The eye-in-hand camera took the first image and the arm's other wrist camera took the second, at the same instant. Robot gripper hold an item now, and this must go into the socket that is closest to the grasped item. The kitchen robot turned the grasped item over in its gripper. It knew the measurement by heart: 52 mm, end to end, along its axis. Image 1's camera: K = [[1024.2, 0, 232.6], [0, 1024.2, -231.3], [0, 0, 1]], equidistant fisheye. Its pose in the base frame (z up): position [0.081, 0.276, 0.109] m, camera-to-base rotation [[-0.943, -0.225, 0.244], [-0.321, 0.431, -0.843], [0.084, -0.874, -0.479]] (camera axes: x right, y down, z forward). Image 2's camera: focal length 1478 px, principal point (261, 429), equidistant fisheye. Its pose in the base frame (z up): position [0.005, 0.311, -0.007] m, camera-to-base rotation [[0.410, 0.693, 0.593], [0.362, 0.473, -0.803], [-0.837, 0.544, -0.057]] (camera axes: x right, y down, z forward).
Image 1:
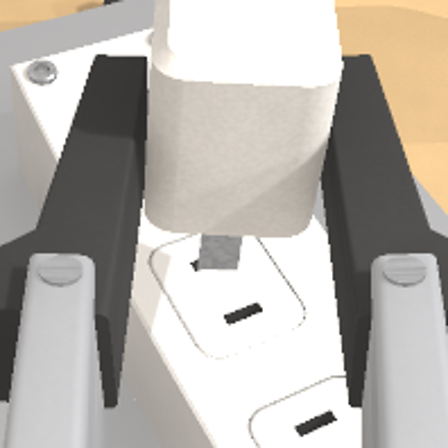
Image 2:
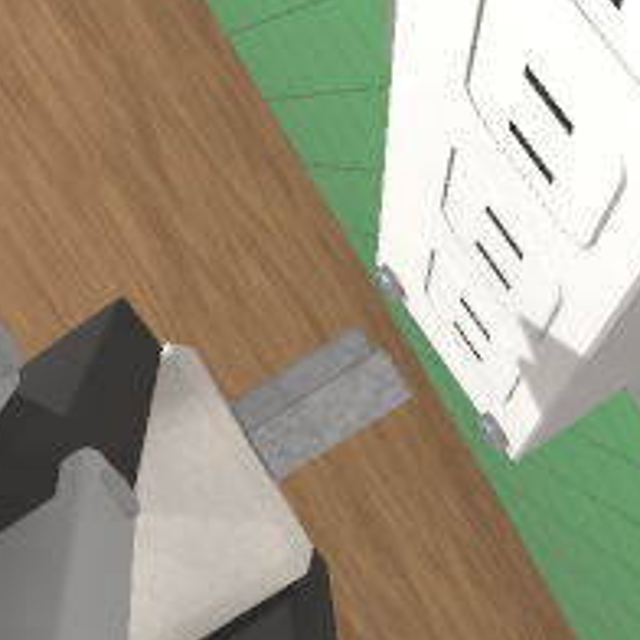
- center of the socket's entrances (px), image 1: (226, 286)
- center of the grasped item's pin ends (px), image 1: (217, 237)
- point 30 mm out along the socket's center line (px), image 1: (241, 187)
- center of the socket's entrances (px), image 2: (498, 249)
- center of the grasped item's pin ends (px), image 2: (384, 357)
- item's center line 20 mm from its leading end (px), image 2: (235, 451)
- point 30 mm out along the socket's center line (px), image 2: (282, 390)
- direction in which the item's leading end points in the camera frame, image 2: [0.85, -0.53, -0.01]
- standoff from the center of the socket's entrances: 18 mm
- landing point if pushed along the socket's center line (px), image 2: (515, 272)
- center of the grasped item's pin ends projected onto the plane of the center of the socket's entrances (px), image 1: (210, 294)
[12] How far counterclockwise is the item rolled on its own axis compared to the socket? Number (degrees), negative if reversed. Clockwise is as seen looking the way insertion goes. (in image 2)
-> -28
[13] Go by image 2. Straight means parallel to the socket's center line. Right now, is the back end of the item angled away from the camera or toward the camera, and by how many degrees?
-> Away from the camera, 4 degrees
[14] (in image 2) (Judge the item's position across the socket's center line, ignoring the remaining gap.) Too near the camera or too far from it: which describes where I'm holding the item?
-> Too near the camera.
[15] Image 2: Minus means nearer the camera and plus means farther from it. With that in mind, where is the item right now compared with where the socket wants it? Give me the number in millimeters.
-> -1 mm
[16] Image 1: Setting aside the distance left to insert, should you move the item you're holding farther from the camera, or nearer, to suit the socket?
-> Farther
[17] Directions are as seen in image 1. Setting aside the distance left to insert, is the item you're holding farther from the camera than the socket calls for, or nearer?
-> Nearer
